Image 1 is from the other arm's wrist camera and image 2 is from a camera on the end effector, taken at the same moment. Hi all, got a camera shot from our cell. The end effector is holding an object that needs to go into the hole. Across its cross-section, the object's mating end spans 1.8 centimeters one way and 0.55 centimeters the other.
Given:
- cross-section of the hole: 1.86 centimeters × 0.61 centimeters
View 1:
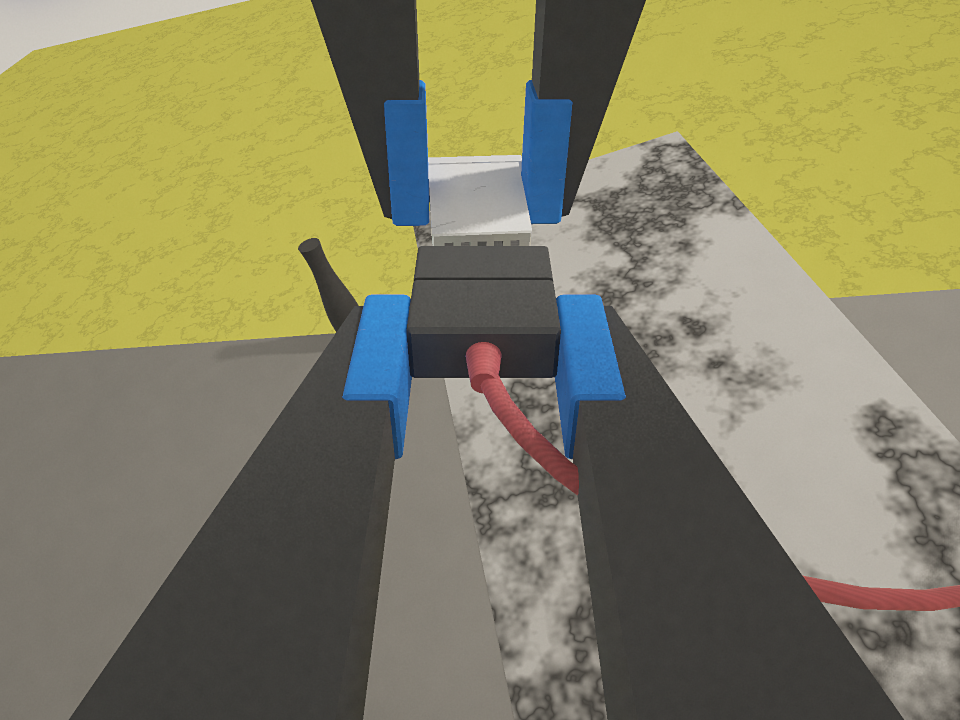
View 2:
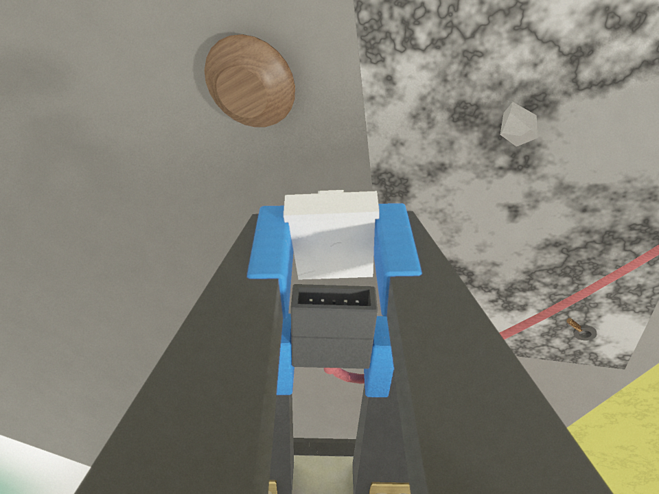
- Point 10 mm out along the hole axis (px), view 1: (482, 240)

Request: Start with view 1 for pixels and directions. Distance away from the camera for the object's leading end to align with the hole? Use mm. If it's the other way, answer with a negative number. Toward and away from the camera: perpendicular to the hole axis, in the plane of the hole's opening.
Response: 0
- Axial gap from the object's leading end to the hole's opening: 9 mm
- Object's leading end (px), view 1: (482, 245)
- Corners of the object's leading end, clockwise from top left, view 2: (299, 262), (371, 259), (372, 277), (298, 280)

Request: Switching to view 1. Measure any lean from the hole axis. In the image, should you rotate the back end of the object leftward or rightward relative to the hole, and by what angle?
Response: Rightward, 5°

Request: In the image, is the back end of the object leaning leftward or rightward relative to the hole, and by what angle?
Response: Leftward, 5°

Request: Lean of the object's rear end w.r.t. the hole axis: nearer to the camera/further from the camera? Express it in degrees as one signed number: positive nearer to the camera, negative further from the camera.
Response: +12
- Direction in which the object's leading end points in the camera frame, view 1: [0.08, 0.77, -0.63]
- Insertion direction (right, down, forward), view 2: [-0.04, 0.78, 0.62]
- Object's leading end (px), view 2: (335, 269)
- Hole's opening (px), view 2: (334, 296)
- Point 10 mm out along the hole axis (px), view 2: (336, 267)
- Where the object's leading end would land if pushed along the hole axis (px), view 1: (482, 270)
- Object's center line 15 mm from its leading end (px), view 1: (475, 193)
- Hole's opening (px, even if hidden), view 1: (483, 269)
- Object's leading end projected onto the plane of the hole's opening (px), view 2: (333, 295)
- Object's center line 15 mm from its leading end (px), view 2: (332, 229)

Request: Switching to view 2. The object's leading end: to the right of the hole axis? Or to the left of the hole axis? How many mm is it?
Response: 0 mm
